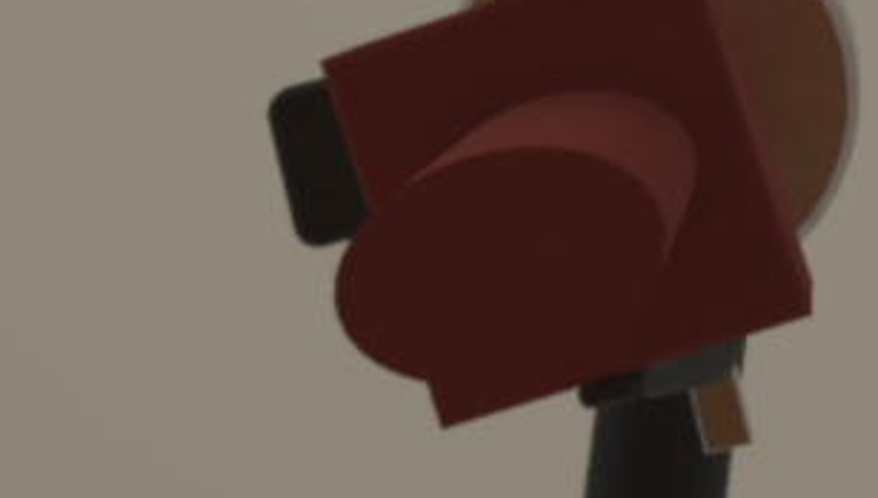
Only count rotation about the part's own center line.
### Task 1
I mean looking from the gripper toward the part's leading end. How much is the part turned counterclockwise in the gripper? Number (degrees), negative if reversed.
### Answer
-5

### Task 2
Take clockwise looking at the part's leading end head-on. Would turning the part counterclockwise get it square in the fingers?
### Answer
No

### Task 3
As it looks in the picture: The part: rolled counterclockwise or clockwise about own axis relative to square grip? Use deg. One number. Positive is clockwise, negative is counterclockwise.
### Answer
-5

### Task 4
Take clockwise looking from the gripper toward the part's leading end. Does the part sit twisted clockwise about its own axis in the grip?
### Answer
Yes
